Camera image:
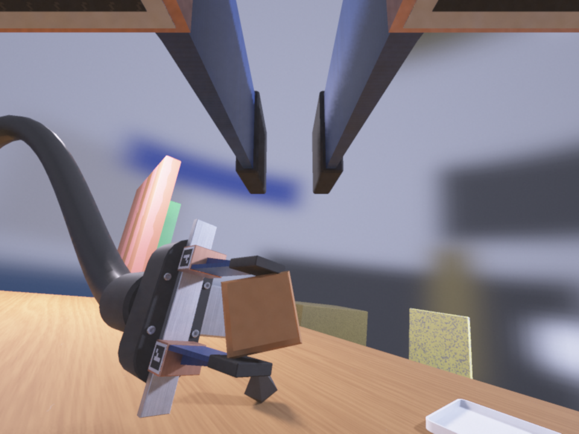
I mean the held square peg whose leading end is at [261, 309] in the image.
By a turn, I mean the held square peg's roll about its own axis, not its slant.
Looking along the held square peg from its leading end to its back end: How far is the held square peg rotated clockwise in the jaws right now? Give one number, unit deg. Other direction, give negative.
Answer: -18
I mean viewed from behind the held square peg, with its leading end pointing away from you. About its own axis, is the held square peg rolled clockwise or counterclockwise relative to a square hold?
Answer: Clockwise
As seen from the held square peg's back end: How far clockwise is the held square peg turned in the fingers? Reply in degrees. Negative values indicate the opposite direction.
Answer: 18
